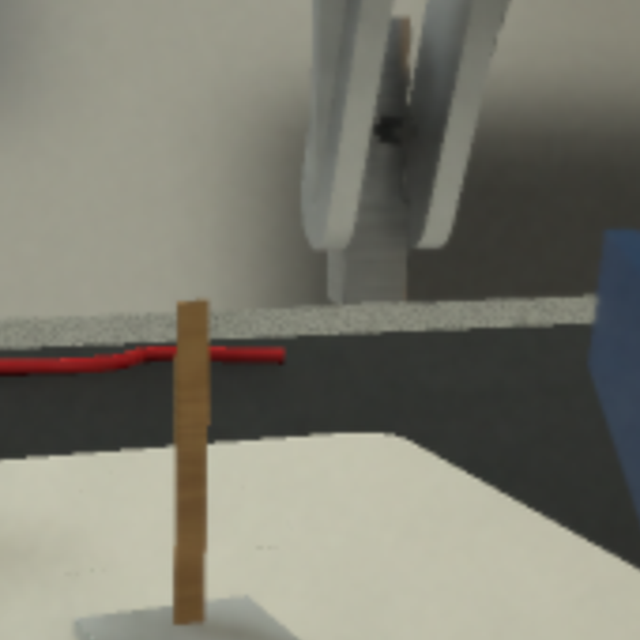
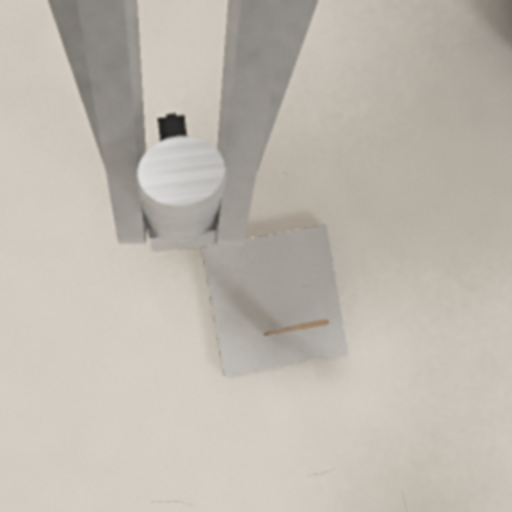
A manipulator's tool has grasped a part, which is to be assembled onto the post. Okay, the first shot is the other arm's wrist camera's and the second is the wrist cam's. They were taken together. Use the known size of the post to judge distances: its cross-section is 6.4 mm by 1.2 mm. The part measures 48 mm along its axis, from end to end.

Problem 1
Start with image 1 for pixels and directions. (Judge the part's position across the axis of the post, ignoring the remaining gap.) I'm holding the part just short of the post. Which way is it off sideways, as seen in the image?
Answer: Right.
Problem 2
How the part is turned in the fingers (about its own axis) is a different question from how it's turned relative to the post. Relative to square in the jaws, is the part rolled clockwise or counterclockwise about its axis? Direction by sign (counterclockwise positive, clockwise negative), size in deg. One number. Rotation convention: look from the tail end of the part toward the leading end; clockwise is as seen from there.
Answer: 7.8
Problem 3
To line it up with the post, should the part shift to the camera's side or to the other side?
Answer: the other side
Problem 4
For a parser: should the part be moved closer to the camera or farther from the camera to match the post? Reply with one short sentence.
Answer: It should be moved farther from the camera.
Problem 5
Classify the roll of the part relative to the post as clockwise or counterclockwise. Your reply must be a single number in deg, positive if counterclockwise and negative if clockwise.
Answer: -3.0
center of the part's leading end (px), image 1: (366, 301)
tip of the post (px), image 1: (193, 301)
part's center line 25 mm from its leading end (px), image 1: (371, 155)
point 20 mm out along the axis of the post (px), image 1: (194, 189)
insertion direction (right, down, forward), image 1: [-0.01, 0.97, 0.22]
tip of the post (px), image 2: (313, 324)
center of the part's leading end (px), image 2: (180, 231)
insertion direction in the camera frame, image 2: [-0.01, -0.07, 1.00]
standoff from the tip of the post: 2.5 mm
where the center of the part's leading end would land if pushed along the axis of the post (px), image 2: (180, 233)
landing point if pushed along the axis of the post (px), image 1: (365, 315)
